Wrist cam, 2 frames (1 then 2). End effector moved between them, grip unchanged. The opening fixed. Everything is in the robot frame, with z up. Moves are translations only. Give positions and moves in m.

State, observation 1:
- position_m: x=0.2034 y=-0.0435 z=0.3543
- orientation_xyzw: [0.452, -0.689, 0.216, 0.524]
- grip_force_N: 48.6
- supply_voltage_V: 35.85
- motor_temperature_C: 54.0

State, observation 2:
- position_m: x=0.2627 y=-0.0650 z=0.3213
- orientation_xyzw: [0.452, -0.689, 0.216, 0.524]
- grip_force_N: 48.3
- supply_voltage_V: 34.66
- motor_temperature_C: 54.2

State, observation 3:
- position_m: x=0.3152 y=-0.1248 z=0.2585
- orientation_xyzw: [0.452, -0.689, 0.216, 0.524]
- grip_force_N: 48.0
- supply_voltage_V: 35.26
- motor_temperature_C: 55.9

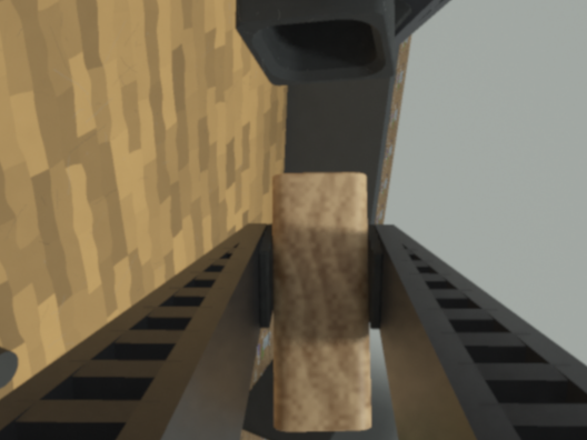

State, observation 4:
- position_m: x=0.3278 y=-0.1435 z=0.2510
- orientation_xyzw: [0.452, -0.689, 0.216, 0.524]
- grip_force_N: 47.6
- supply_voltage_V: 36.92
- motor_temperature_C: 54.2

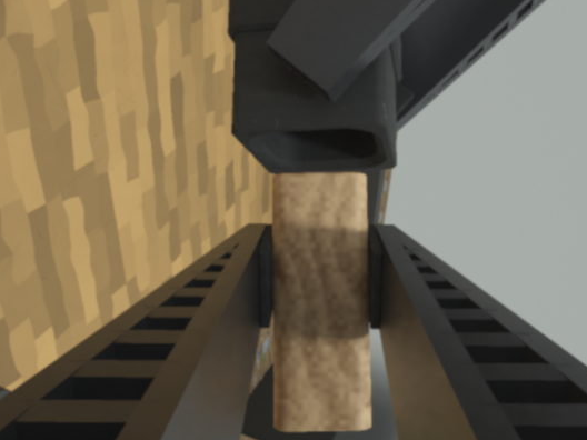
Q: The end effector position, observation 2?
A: x=0.2627 y=-0.0650 z=0.3213

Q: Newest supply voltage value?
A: 36.92 V

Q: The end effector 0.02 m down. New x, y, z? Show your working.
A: Now at x=0.3278 y=-0.1435 z=0.2510
Move by x=0.0000 y=0.0000 z=-0.0200
x: 0.3278 + 0.0000 = 0.3278
y: -0.1435 + 0.0000 = -0.1435
z: 0.2510 - 0.0200 = 0.2310
So: x=0.3278 y=-0.1435 z=0.2310
